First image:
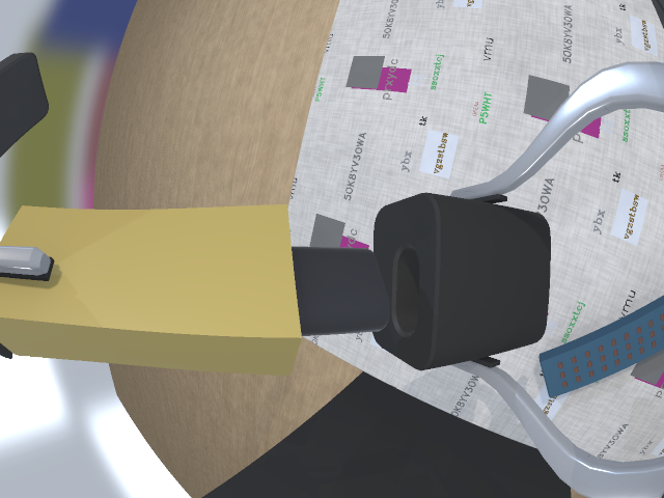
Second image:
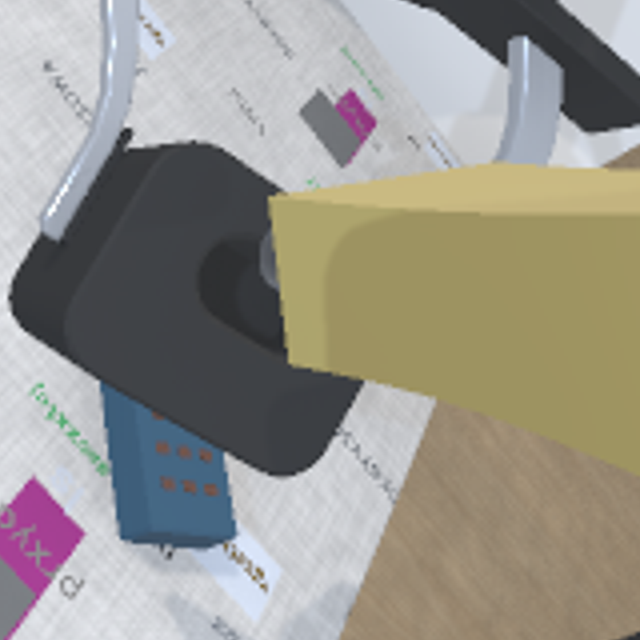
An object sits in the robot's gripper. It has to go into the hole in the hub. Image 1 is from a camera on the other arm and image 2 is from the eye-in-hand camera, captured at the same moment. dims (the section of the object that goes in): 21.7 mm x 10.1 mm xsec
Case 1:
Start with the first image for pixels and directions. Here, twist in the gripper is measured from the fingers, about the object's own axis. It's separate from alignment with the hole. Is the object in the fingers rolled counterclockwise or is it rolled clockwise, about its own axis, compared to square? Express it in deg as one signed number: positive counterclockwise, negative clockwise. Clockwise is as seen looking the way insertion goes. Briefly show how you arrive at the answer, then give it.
Across its tip, its midline runs from (365, 255) to (385, 325)
Square in the fingers, that would run from (367, 250) to (382, 328)
So it's rolled about 10° counterclockwise
Answer: 10
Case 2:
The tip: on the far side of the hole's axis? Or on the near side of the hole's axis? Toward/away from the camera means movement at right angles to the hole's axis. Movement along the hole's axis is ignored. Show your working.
The first image: tip at (374, 287), hole at (404, 290)
The second image: tip at (326, 249), hole at (271, 301)
Let g be the gap along the axis, d the offset away from the first image's camera, and s the offset downward in the first image
s ≈ -1.0 mm
In the first image it looks 7.0 mm out along the axis: 0.87 g + 0.5 d = 7.0
In the second image it looks -8.9 mm across the axis (down is positive): 0.98 d + 0.2 s = -8.9
Solving: g = 13.1 mm, d = -8.9 mm
Answer: Near side
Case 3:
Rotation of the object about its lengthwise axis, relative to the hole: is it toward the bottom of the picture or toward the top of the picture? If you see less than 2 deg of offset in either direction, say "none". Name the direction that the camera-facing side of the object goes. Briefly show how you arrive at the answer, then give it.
Across its tip, its midline runs from (365, 255) to (385, 325)
Matched to the hole, that would run from (375, 244) to (373, 329)
So it's rolled about 40° toward the top of the picture
Answer: Up
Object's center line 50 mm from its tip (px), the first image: (156, 287)
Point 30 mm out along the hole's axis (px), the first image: (298, 292)
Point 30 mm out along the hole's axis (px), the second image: (361, 321)
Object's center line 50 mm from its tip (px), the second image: (534, 277)
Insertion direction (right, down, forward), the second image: [-0.39, 0.01, 0.92]
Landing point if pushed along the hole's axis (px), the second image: (289, 245)
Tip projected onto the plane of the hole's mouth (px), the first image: (421, 286)
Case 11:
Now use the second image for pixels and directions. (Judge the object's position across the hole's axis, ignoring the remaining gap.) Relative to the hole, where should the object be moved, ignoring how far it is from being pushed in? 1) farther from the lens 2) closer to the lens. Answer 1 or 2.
2
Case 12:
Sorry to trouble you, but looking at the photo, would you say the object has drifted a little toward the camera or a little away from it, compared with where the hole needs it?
away
